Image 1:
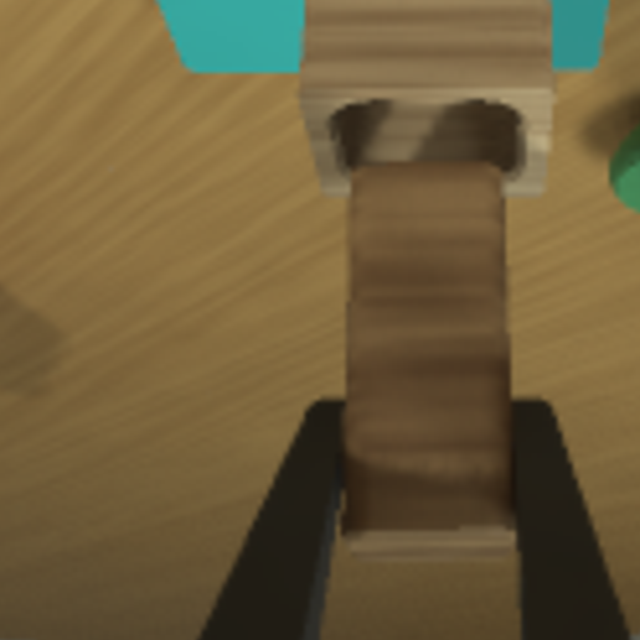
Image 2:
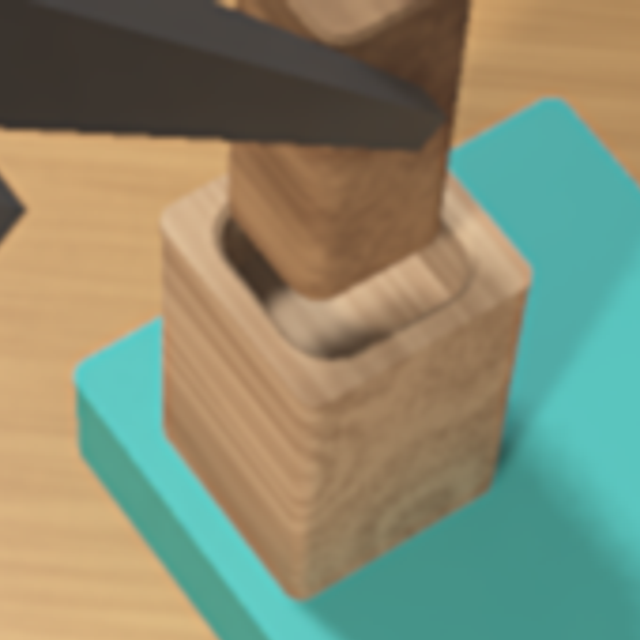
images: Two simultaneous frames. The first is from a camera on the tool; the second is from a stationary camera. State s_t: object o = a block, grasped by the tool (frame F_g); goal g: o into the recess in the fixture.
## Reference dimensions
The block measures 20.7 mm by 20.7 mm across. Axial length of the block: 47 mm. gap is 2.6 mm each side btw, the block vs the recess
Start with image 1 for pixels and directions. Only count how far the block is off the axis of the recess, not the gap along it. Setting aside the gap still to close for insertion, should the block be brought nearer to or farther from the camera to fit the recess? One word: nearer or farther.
farther
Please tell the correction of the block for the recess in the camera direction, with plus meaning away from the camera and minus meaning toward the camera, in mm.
+2 mm
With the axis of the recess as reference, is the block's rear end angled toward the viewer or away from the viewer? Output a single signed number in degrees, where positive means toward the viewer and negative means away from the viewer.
-2
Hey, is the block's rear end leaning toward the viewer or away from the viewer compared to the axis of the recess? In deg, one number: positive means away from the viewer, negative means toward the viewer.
2
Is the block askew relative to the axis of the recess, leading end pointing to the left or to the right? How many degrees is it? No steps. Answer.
1° left
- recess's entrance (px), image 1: (429, 147)
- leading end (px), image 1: (428, 191)
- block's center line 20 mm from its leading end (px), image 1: (429, 331)
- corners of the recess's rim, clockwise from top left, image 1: (331, 103), (521, 103), (516, 186), (348, 186)
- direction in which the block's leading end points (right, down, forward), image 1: [-0.02, -0.89, 0.46]
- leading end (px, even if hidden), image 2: (332, 217)
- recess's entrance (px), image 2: (345, 246)
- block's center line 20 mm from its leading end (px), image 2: (342, 110)
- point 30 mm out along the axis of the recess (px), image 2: (358, 95)
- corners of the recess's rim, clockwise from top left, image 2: (200, 222), (371, 126), (491, 270), (318, 370)
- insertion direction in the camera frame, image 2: [0.02, 0.38, 0.93]
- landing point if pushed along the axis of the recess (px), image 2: (329, 255)
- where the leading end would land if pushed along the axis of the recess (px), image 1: (429, 140)
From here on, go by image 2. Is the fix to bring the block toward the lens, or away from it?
Away from the lens, 1 mm.
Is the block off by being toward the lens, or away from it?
Toward the lens, 1 mm.
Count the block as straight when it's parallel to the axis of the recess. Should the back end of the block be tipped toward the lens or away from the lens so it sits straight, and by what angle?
Toward the lens, 2°
